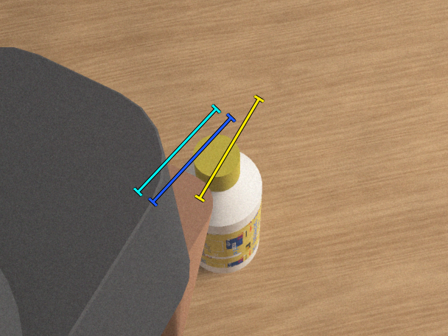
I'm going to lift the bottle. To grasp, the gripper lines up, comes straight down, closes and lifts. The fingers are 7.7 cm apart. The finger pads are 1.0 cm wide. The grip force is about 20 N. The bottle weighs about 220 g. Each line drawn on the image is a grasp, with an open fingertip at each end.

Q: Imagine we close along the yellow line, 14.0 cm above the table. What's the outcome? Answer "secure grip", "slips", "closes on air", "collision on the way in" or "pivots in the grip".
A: secure grip
